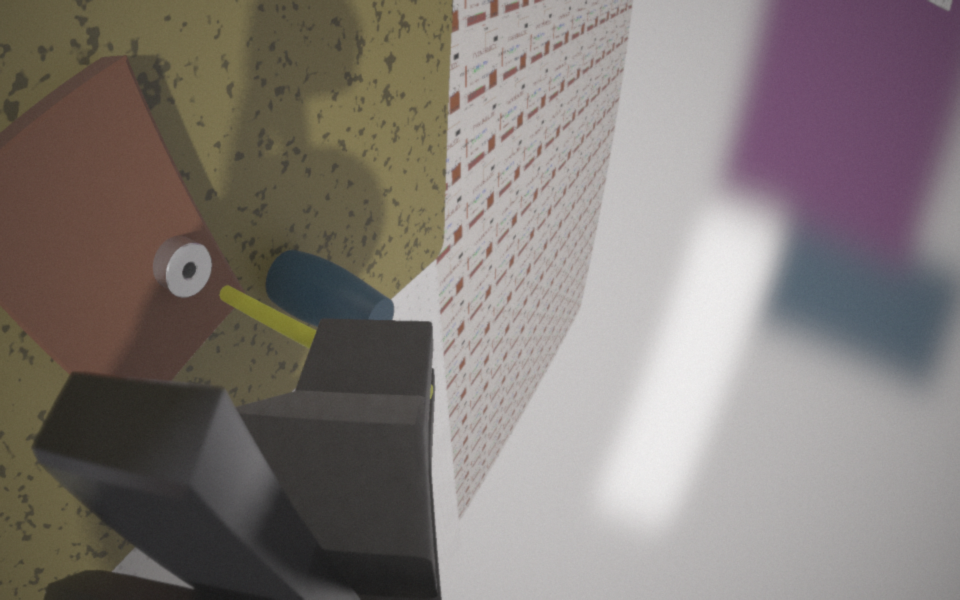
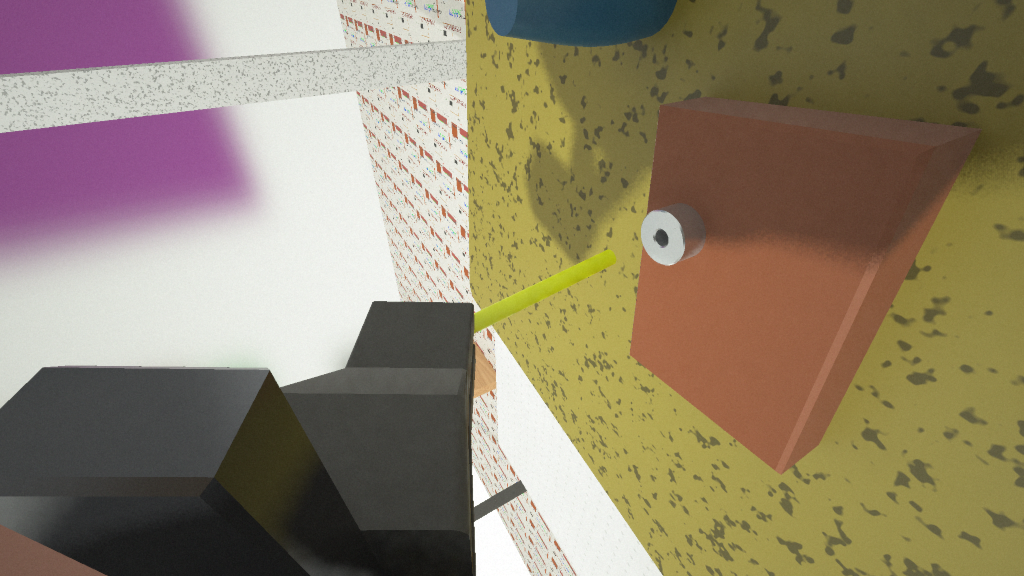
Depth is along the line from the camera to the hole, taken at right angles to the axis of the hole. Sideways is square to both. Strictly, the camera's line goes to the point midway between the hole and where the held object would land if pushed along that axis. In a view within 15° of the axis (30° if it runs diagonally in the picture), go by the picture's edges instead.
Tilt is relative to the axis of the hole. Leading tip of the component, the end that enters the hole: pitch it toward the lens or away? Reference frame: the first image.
Toward the lens

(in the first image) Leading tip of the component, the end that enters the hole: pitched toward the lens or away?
Away

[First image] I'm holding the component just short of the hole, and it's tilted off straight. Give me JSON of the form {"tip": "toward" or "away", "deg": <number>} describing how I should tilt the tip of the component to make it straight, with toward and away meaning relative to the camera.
{"tip": "toward", "deg": 5.6}
